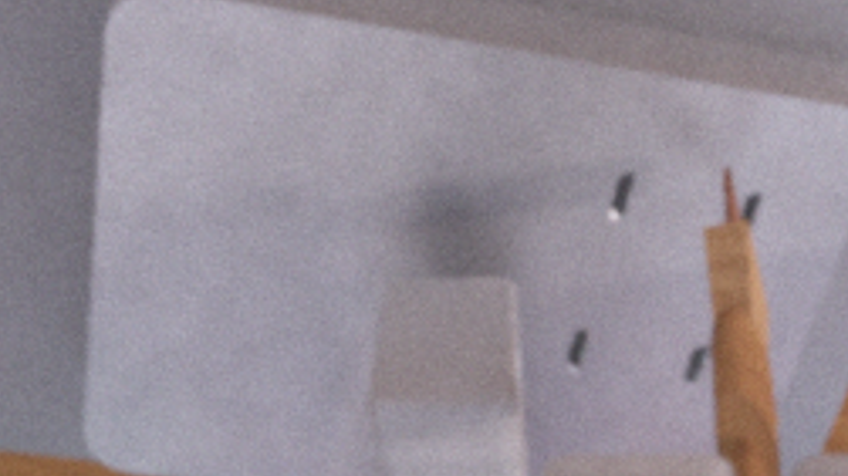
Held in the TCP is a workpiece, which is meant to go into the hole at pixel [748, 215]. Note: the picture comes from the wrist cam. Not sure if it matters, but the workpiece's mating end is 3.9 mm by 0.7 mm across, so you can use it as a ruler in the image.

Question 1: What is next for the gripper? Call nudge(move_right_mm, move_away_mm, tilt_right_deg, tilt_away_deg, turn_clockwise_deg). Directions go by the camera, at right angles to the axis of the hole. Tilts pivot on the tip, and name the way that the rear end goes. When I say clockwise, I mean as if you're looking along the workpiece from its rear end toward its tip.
nudge(0.9, 5.9, 4, 8, 27)
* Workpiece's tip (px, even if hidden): [730, 183]
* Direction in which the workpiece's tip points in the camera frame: [0.00, -0.61, 0.79]
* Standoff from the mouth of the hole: 0.0032 m
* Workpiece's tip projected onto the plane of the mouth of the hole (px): [725, 160]
